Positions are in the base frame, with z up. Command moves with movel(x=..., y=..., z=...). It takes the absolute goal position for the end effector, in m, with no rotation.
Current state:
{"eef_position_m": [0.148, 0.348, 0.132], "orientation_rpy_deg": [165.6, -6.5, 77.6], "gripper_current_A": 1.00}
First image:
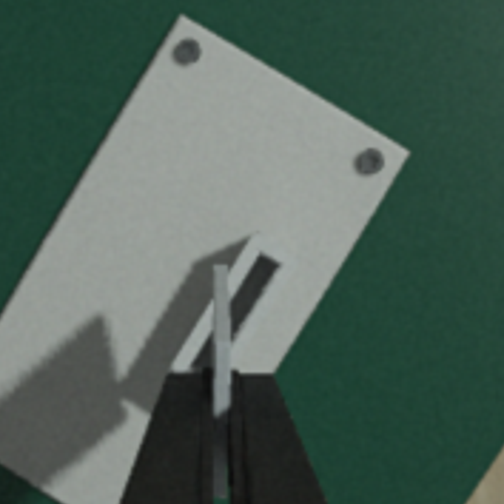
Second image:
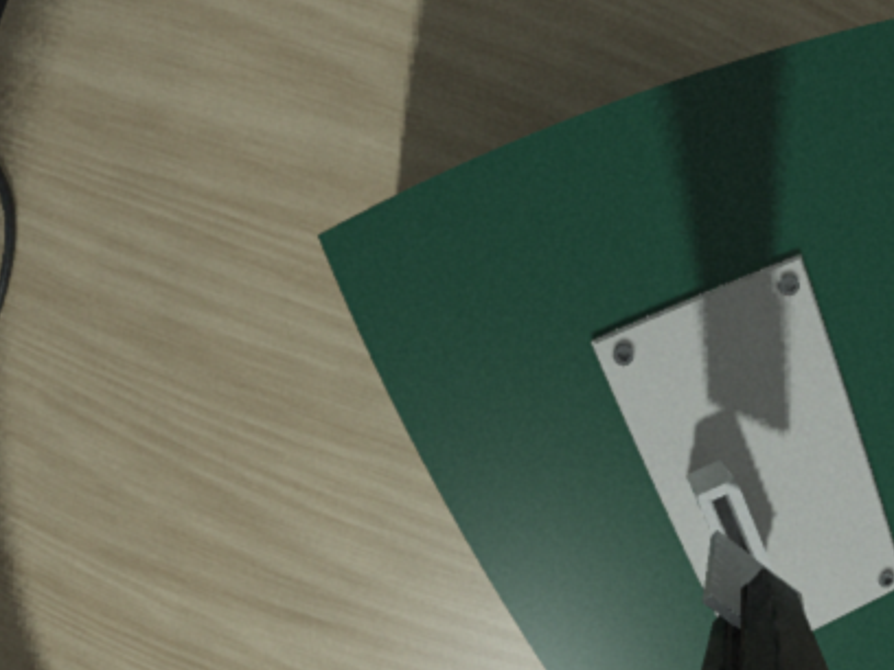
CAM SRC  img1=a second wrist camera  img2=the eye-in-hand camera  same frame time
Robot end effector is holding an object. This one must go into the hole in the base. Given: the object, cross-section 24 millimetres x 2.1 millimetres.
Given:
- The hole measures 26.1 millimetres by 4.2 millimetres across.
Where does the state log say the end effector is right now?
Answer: [0.148, 0.348, 0.132]
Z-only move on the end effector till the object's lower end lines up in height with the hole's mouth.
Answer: movel(x=0.148, y=0.348, z=0.119)
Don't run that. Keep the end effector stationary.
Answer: movel(x=0.148, y=0.348, z=0.132)
